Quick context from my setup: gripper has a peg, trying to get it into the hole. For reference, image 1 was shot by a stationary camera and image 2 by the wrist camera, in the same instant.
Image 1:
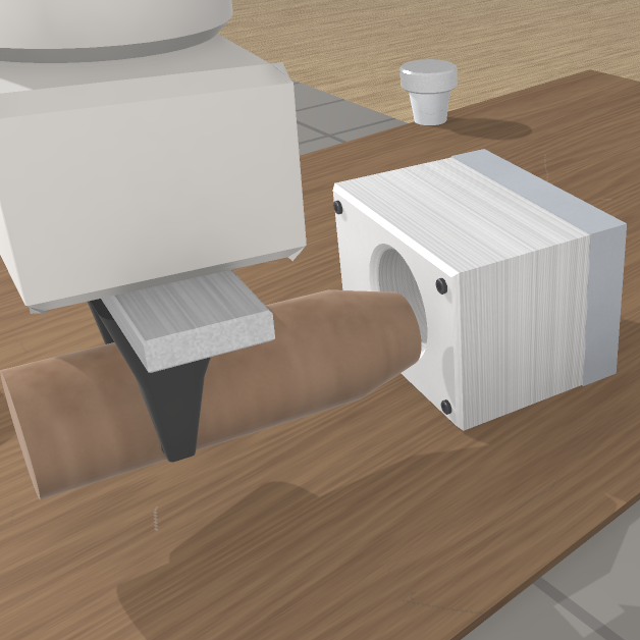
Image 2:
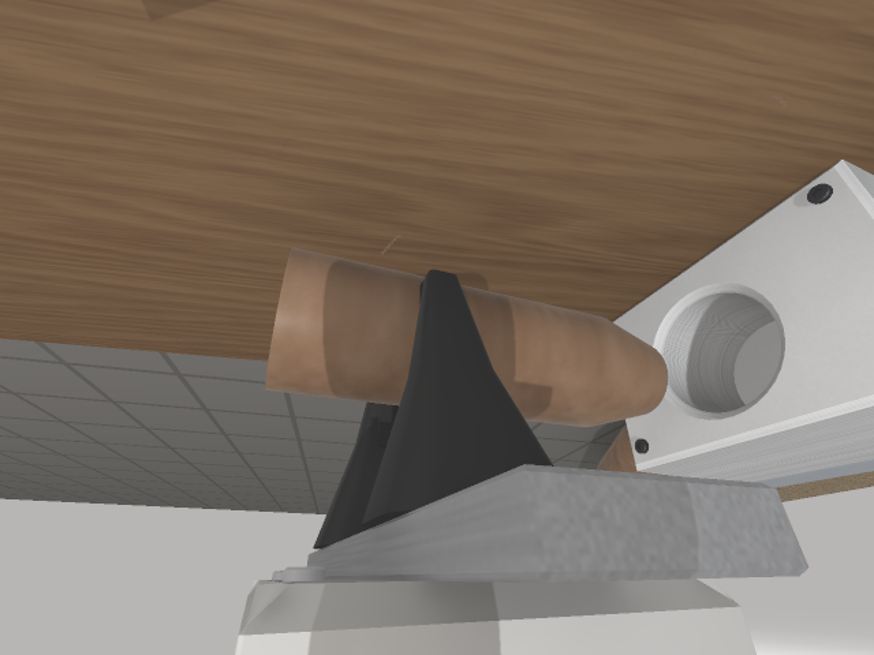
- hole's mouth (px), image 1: [397, 303]
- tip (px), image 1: [403, 328]
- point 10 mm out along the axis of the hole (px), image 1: [365, 312]
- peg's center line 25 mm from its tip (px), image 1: [315, 352]
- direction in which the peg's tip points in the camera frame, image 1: [0.83, -0.25, 0.50]
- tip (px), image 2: [637, 379]
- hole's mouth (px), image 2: [708, 350]
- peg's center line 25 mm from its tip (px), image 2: [561, 366]
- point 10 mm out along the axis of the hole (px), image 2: [678, 342]
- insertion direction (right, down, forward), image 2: [0.93, 0.21, 0.30]
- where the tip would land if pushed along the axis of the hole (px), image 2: [657, 383]
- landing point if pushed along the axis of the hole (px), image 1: [426, 321]

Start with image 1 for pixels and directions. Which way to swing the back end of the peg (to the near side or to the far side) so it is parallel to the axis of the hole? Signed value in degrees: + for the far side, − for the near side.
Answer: +1

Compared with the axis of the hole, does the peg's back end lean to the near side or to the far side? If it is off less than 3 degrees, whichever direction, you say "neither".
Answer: neither

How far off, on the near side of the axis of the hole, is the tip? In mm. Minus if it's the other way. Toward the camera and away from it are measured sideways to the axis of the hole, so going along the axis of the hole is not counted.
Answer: +15.6

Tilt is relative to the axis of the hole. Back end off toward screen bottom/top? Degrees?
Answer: Toward screen top, 2°

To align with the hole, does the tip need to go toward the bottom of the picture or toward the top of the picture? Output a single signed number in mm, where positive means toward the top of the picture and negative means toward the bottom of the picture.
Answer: +7.2

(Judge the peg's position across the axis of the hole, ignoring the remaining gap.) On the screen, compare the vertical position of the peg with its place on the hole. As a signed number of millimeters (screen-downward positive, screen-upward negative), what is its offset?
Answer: +7.2 mm
